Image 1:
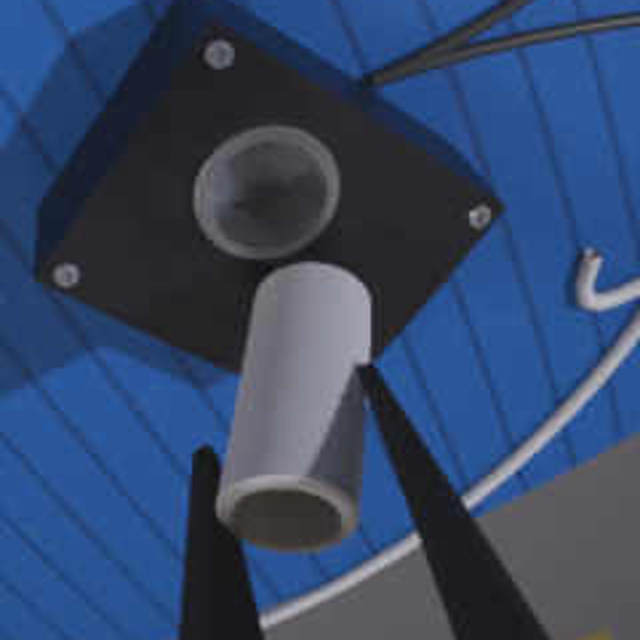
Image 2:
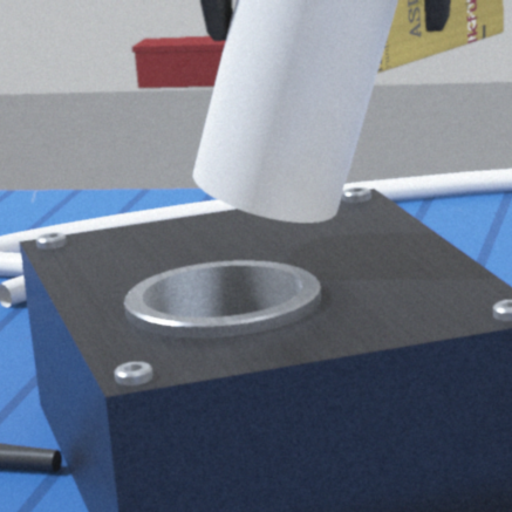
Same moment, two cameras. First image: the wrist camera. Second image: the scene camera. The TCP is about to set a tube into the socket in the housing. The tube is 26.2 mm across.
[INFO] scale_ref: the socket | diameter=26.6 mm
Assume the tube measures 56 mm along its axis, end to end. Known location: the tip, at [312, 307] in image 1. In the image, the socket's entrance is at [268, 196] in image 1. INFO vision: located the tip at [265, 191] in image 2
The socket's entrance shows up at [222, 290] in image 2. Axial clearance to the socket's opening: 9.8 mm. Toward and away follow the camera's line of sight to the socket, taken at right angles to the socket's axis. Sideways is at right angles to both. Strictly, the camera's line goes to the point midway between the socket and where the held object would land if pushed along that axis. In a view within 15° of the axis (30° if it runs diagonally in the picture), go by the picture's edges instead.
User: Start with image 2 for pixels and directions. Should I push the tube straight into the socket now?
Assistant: Not yet. Tilt the tube's tail end 18° to the left and 5° away from the viewer, pivoting on its tip. Move the tube 8.8 mm to the left and 23.4 mm toward the viewer. Then push it straight in.

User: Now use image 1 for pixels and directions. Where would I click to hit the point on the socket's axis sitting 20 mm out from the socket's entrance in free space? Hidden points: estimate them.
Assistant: [288, 245]

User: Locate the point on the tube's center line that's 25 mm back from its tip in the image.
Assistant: [303, 392]

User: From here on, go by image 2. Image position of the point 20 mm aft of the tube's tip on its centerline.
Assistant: [294, 83]

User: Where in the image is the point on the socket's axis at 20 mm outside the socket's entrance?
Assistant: [211, 172]

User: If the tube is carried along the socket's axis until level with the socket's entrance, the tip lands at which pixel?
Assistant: [269, 245]

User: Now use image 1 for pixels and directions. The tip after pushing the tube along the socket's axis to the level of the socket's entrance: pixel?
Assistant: [302, 282]
